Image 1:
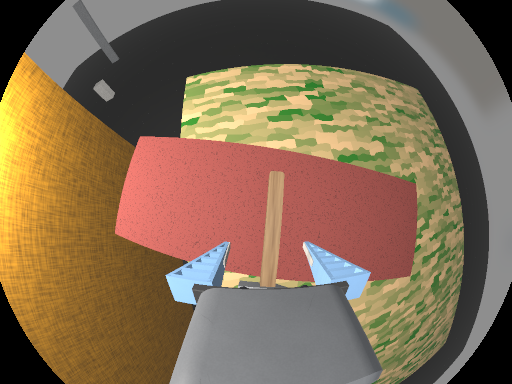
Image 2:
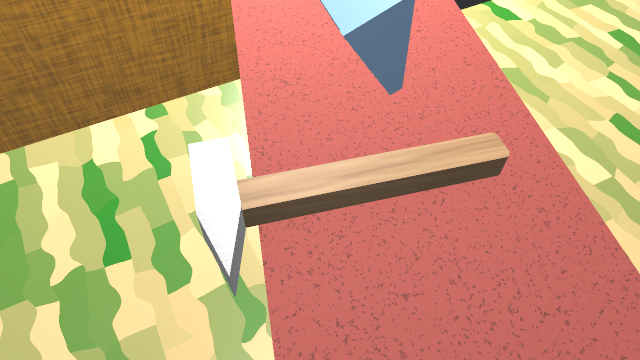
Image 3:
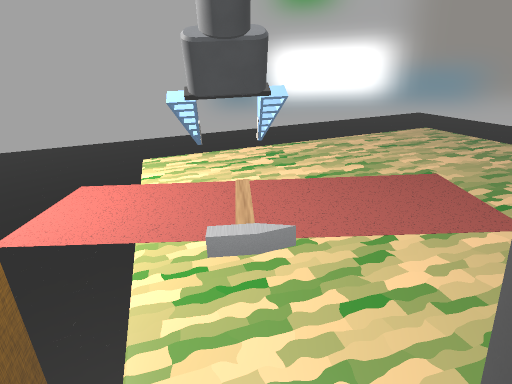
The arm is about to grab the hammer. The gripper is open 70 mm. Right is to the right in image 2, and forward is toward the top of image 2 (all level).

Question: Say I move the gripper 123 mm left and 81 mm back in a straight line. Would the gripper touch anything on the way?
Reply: No.
